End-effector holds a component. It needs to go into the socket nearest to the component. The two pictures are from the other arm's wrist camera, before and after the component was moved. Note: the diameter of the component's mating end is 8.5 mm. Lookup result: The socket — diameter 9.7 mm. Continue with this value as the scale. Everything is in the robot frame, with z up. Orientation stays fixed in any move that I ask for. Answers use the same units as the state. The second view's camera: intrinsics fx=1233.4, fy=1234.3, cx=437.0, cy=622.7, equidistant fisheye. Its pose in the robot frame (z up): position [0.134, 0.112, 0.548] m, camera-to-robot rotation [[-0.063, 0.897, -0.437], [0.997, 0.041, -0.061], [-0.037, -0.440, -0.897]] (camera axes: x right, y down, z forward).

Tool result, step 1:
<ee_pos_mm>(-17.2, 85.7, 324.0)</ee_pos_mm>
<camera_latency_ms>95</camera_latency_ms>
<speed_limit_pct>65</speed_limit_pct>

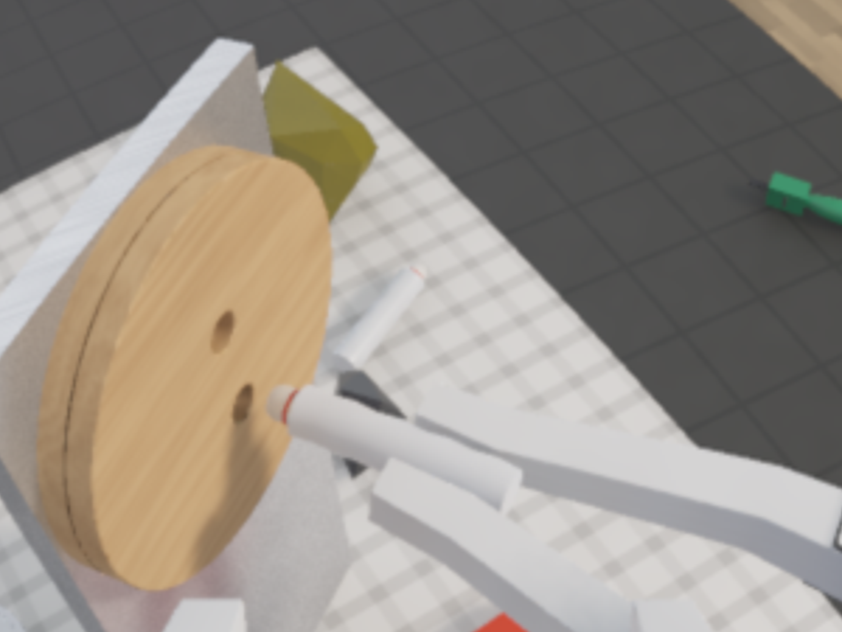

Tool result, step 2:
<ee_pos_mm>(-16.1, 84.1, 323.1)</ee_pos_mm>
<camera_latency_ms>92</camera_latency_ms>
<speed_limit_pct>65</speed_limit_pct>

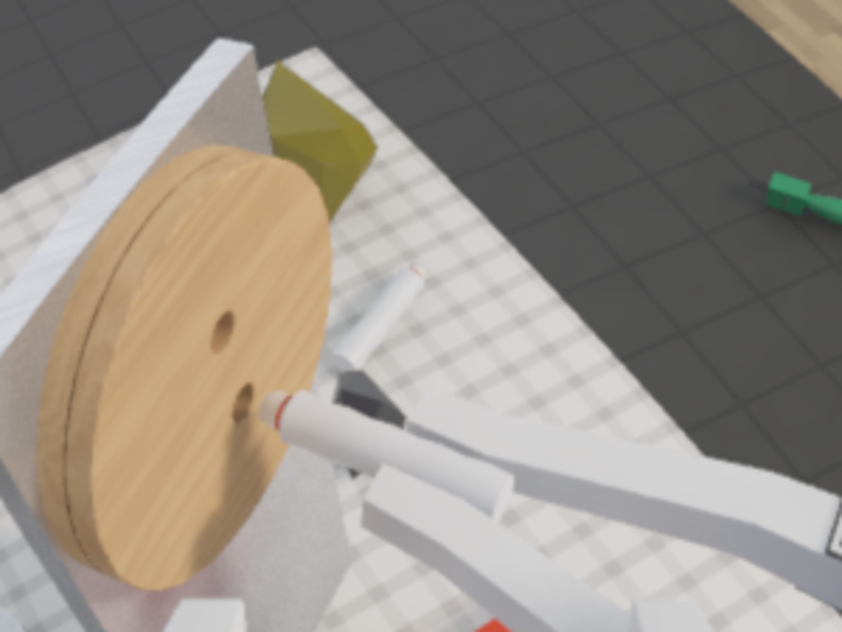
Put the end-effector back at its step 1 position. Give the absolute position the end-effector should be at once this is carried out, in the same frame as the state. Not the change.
(-17.2, 85.7, 324.0)
